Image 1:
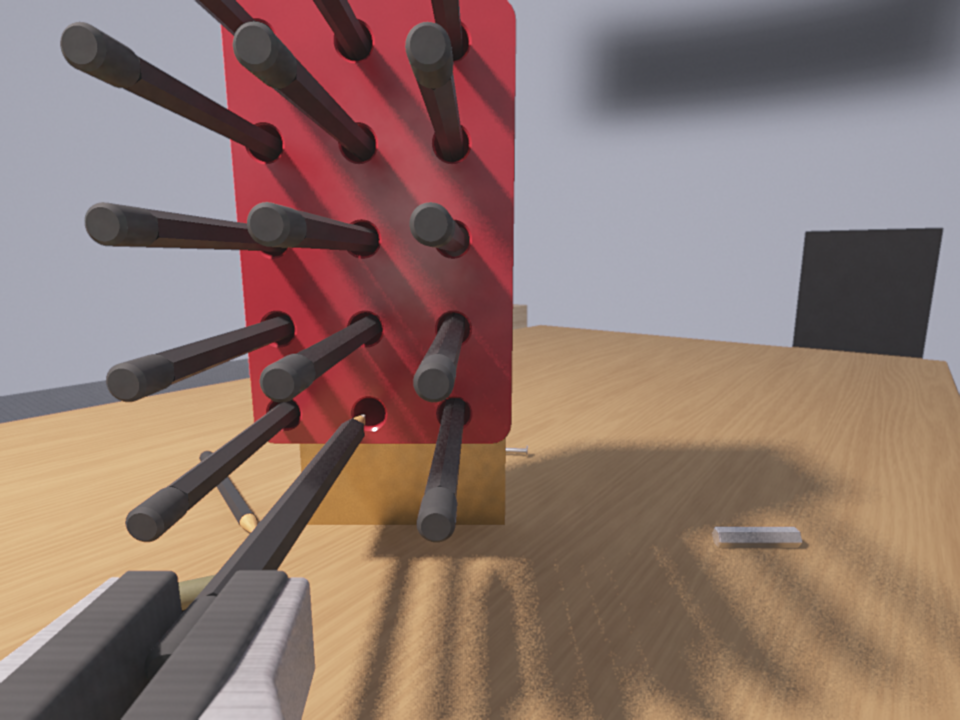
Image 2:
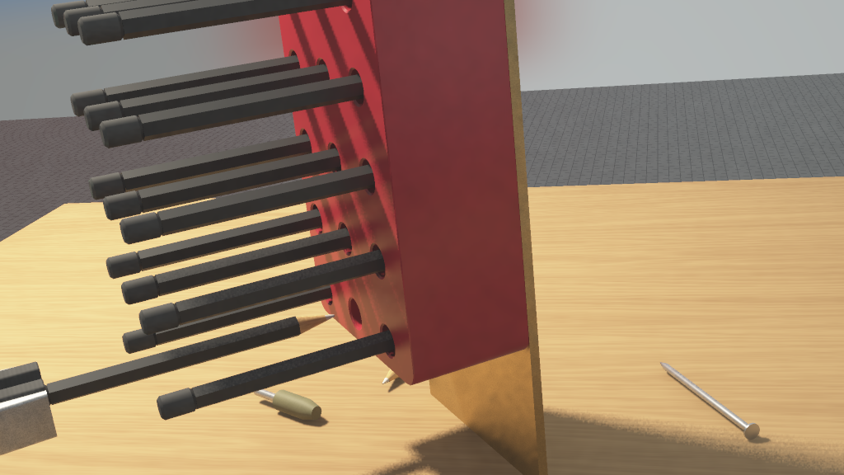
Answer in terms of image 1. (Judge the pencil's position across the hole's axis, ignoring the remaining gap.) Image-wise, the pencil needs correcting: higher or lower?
Lower
